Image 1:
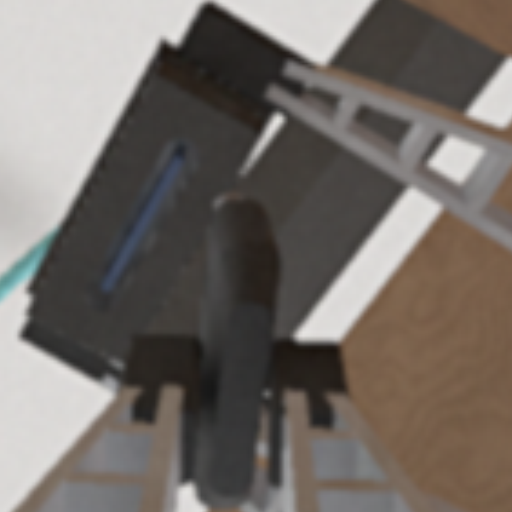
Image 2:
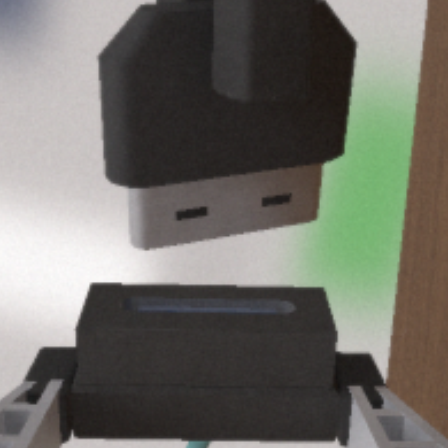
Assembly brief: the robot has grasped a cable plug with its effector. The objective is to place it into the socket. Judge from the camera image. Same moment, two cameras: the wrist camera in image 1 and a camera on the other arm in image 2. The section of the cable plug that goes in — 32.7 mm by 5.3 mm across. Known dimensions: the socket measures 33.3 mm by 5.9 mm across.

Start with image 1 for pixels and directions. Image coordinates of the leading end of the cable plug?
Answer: (222, 296)

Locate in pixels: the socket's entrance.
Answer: (141, 227)

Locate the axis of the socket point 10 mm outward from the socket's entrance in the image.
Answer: (136, 246)

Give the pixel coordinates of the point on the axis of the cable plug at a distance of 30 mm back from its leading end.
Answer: (237, 388)

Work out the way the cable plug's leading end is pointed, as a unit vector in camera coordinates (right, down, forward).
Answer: [-0.12, -0.40, 0.91]

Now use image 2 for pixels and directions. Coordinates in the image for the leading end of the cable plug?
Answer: (227, 229)

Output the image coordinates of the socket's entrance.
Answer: (207, 305)

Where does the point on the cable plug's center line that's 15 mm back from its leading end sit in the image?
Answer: (230, 139)

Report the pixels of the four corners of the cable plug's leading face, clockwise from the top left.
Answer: (127, 237), (306, 208), (321, 221), (138, 252)

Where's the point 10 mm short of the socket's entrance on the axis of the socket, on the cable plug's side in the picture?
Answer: (208, 256)

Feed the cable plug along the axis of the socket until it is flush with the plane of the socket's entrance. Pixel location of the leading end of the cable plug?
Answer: (223, 341)

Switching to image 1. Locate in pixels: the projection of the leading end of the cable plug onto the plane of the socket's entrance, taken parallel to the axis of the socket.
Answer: (224, 252)

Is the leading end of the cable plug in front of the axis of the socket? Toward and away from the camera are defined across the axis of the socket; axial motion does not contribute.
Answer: no

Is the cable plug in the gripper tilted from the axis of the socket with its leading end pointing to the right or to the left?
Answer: left

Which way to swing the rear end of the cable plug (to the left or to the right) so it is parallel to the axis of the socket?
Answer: left

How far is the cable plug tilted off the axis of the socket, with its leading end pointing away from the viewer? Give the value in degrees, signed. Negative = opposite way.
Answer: -2

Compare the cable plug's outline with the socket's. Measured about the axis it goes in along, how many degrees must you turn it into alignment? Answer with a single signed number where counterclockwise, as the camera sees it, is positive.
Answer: -23 degrees

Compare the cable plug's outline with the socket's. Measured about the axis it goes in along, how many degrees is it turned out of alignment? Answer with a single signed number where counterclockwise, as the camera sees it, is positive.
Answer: +23 degrees

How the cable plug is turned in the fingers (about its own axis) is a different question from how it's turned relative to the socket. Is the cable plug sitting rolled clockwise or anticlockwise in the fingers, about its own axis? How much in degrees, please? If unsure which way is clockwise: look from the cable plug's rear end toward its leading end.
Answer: clockwise, 5 degrees
